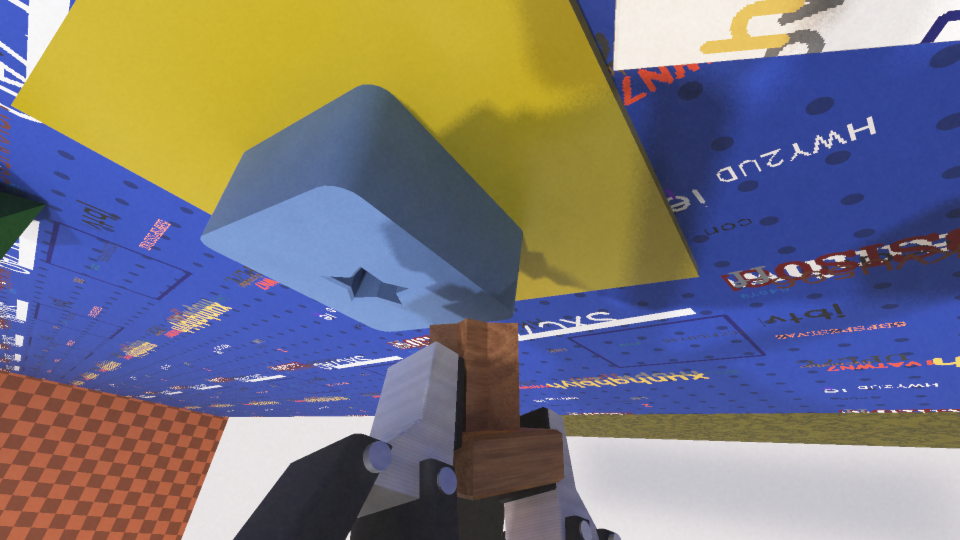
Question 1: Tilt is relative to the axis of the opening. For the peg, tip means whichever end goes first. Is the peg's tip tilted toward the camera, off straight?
Yes.
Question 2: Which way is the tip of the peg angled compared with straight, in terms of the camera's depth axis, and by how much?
Toward the camera, 9°
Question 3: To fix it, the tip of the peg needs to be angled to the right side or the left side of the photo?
It needs to be angled to the right side.
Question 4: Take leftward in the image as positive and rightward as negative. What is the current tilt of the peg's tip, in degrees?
10°
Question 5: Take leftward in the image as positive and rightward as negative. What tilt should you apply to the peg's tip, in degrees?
-10°
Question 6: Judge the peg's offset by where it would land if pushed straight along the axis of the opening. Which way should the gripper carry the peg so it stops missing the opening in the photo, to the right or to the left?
It should carry it to the left.
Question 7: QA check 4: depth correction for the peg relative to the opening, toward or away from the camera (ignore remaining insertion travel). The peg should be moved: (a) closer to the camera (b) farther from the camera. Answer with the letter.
b
